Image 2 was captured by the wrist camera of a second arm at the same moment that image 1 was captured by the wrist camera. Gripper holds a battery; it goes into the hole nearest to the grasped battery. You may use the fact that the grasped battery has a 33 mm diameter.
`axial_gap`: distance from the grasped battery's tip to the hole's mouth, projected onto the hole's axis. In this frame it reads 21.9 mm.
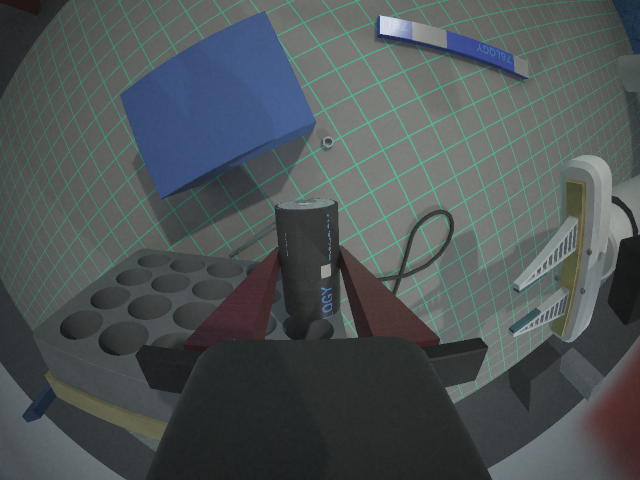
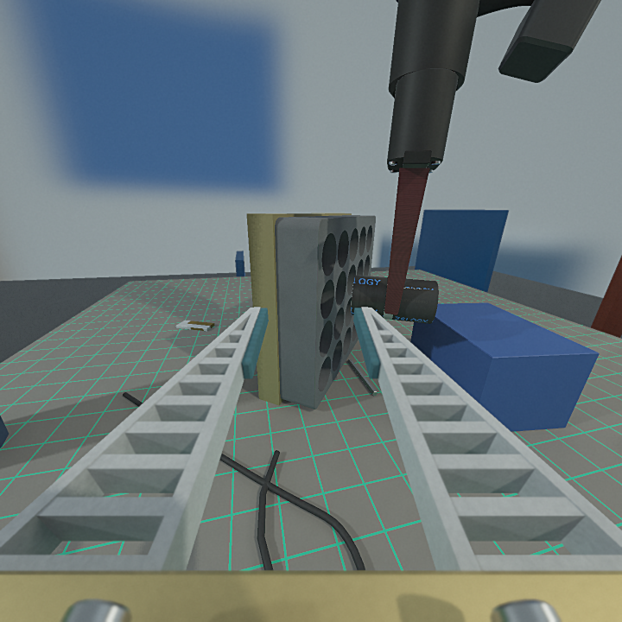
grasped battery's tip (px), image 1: [312, 305]
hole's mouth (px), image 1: [308, 327]
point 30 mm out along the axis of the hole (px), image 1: [313, 288]
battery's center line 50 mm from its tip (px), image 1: [307, 223]
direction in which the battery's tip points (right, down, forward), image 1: [0.05, 0.95, 0.30]
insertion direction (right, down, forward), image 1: [-0.12, 0.95, 0.30]
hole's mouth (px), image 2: [327, 299]
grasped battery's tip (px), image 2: [353, 295]
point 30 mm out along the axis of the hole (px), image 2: [362, 304]
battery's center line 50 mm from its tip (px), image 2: [417, 301]
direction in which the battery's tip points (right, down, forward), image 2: [-0.97, -0.11, 0.22]
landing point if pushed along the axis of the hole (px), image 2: [328, 291]
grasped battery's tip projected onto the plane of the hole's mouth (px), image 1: [309, 334]
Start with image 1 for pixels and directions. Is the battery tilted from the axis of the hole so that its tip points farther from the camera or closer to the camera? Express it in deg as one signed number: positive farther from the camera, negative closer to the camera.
+1
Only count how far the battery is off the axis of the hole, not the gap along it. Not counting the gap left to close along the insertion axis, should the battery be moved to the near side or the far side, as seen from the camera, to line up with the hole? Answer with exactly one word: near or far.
far
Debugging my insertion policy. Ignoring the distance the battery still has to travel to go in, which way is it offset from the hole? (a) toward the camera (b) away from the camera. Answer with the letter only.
a
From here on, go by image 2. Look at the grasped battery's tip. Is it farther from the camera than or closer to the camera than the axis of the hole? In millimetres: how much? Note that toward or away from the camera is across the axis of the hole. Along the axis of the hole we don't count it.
closer, 2.7 mm
